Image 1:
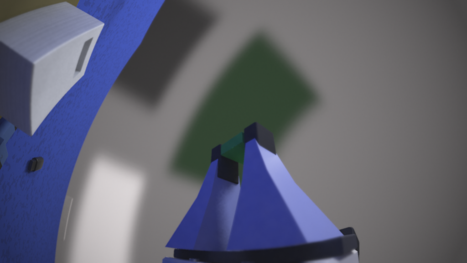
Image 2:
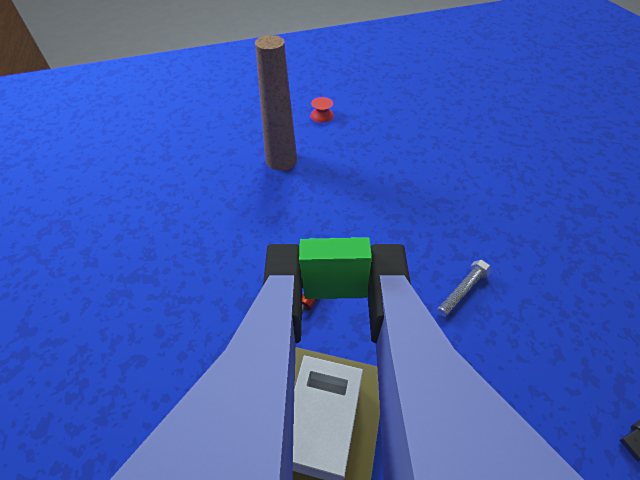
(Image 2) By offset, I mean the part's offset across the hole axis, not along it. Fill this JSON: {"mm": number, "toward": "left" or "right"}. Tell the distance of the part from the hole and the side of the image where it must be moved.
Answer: {"mm": 1.1, "toward": "left"}

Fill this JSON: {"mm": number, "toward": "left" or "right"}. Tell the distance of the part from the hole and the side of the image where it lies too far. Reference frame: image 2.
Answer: {"mm": 1.1, "toward": "right"}

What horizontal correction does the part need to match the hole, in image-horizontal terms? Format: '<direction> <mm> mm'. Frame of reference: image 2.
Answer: left 1.1 mm

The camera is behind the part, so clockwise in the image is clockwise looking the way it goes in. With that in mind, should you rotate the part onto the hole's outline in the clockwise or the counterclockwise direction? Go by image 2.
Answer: Rotate it in the clockwise direction.

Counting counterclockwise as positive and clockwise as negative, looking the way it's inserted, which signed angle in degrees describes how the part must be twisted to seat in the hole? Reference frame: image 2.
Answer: -14°

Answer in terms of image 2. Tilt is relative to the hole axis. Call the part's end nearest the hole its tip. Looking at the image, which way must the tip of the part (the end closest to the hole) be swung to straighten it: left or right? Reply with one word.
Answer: left

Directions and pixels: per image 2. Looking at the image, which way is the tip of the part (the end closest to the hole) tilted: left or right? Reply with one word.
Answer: right

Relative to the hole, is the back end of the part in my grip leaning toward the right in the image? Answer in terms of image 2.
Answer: No
